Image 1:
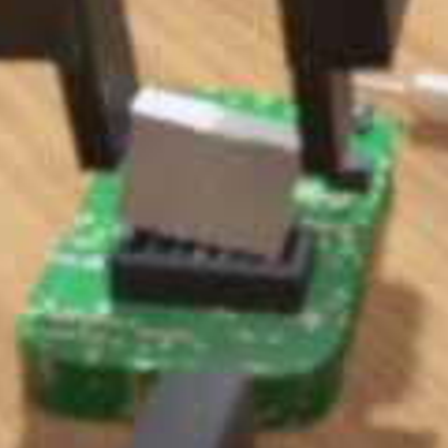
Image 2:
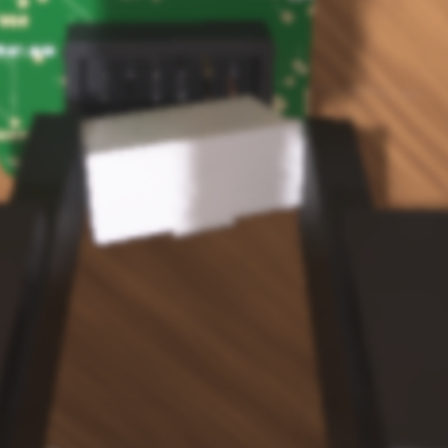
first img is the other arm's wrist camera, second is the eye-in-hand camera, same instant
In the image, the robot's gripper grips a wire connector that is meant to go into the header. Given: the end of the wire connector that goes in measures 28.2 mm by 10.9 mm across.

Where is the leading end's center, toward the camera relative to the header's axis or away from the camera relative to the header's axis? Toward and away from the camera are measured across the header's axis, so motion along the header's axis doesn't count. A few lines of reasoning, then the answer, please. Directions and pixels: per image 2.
Image 2: leading end at (166, 143), header at (169, 90)
Image 1: leading end at (200, 228), header at (213, 241)
Let g be the gap along the axis, d the offset away from image 2's camera, and s the offset to the right in image 2
s ≈ -1.3 mm
In image 2 it looks 8.1 mm out along the axis: 0.44 g + 0.9 d + 0.01 s = 8.1
In image 1 it looks 2.2 mm out along the axis: 0.82 g - 0.57 d - 0.09 s = 2.2
Solving: g = 6.6 mm, d = 5.8 mm
So: away
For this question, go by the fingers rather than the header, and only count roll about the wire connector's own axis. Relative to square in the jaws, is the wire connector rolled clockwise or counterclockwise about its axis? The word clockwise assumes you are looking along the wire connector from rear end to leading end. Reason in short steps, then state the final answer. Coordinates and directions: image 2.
Across its leading end, its midline runs from (76, 158) to (252, 129)
Square in the fingers, that would run from (76, 148) to (252, 139)
So it's rolled about 6° counterclockwise
So: counterclockwise
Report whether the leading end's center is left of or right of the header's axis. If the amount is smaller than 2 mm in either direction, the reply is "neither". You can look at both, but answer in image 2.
neither
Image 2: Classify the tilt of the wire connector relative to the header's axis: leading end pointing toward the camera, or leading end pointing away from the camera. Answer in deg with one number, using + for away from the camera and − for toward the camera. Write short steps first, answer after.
Leading end at (166, 143)
20 mm back along its center line: (201, 180)
If it were straight, that would be at (172, 217)
The difference has a component of 29.8 px toward the camera
At about 6.44 px/mm, that's 29.8 / 6.44 = 4.6 mm
Its rear end leans asin(4.6 / 20) = 13° that way, so its leading end points away from the camera
So: 13
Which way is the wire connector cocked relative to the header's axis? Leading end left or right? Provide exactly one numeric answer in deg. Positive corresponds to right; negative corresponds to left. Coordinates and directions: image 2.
-12
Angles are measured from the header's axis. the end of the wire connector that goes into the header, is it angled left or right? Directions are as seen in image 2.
left
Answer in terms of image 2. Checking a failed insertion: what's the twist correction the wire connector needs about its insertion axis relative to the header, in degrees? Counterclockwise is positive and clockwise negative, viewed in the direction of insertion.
-3°
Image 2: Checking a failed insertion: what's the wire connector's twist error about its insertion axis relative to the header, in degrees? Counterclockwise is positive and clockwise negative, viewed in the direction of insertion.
3°
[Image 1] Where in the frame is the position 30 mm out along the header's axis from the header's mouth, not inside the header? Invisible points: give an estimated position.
(210, 95)
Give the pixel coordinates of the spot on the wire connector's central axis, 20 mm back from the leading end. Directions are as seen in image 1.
(227, 121)
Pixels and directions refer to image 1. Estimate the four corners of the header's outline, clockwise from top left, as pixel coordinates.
(139, 215), (302, 229), (289, 267), (121, 253)
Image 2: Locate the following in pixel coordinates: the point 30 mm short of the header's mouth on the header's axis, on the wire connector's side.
(180, 193)
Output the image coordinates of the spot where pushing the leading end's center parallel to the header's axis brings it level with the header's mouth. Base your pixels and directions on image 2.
(164, 123)
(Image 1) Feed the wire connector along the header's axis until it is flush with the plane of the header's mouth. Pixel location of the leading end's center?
(201, 260)
